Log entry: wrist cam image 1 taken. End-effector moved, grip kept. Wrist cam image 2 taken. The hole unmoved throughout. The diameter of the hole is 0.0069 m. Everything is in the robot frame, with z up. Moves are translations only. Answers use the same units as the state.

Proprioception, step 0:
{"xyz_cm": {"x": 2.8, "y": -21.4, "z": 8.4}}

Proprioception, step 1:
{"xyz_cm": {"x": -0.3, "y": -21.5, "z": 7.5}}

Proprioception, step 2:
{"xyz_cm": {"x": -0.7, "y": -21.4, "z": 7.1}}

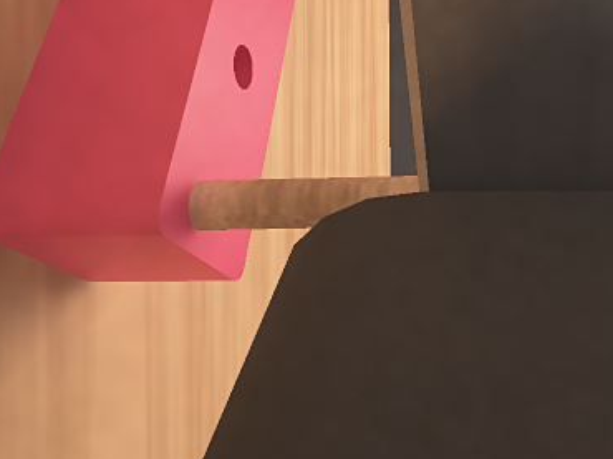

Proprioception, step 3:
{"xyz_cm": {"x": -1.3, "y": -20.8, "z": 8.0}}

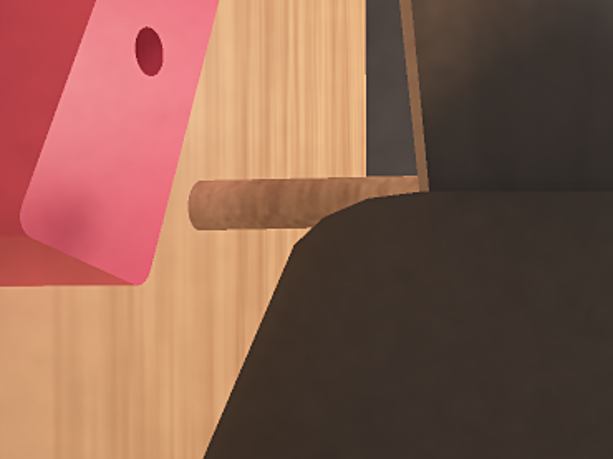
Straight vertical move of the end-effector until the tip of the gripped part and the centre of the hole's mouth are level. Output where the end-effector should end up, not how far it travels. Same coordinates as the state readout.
{"x": -1.3, "y": -20.8, "z": 7.0}
